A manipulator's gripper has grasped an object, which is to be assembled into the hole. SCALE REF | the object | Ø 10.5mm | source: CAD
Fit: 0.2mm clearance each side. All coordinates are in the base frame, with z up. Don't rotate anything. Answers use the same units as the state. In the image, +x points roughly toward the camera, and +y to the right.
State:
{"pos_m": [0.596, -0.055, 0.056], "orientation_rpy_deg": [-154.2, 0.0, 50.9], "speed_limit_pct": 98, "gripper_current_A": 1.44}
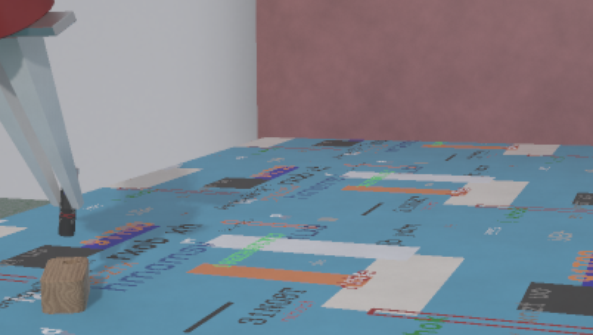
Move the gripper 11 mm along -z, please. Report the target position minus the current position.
[0.000, 0.000, -0.011]
